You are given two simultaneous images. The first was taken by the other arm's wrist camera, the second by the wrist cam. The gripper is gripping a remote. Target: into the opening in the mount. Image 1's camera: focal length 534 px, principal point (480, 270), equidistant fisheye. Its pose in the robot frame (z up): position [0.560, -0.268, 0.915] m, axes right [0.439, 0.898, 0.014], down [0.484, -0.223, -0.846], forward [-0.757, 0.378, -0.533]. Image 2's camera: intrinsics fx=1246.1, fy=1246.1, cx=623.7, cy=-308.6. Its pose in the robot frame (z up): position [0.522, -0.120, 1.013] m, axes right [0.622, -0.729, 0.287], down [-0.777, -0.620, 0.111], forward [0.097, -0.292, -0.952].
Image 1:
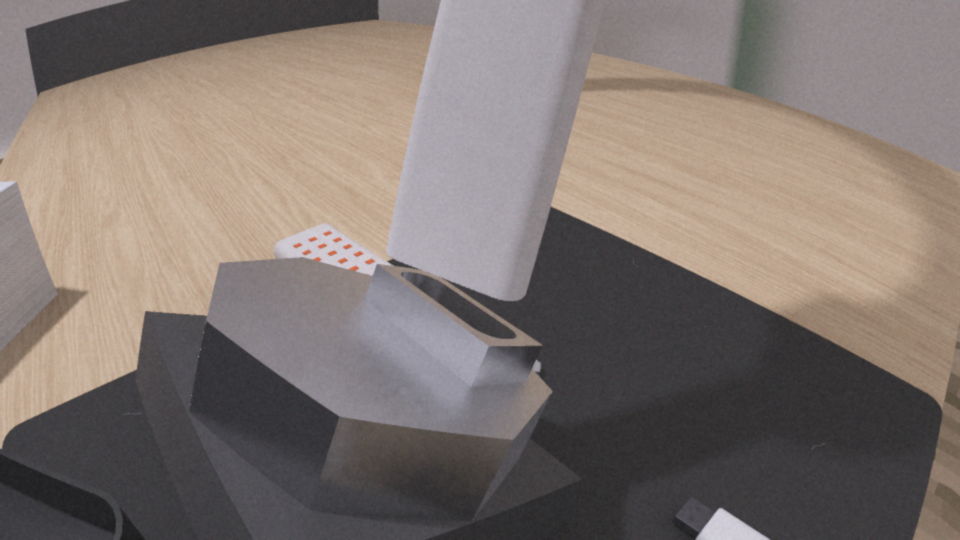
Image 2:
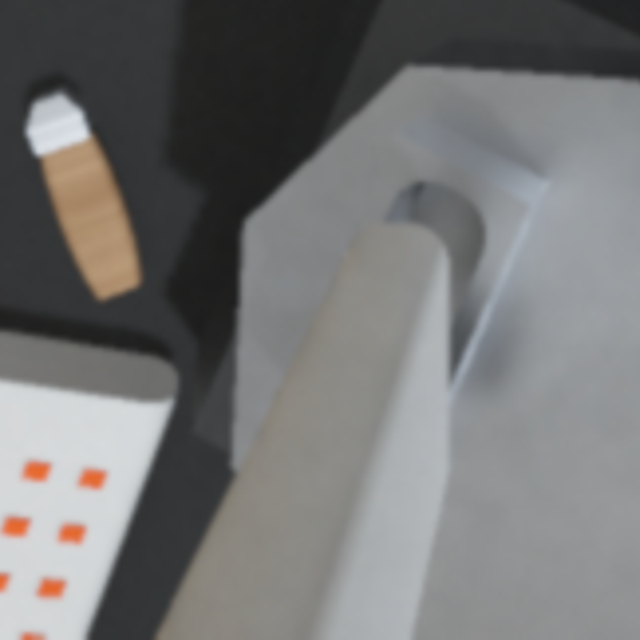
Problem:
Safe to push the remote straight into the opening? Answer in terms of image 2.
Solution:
No. Swing the remote's rear end 9.5 deg left and 5.1 deg up in the image, pivoting on its tip. Roll it 23.7 deg clockwise, as seen from its rear end. Move the remote 0.0033 m left and 0.0031 m up in the image. Then slide it straight in.
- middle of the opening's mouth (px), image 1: (455, 302)
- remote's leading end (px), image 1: (454, 271)
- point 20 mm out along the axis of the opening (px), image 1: (480, 242)
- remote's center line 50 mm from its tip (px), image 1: (494, 104)
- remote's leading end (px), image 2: (397, 364)
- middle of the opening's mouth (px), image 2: (397, 318)
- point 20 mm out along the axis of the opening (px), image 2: (350, 373)
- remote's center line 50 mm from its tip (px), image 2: (317, 599)
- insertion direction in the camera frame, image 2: [0.16, 0.09, 0.98]
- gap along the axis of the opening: 0.0093 m
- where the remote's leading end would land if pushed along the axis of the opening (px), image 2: (416, 339)
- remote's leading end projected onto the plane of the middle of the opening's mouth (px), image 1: (443, 300)
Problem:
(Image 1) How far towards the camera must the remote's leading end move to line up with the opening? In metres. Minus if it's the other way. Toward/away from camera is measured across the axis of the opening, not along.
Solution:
-0.0023
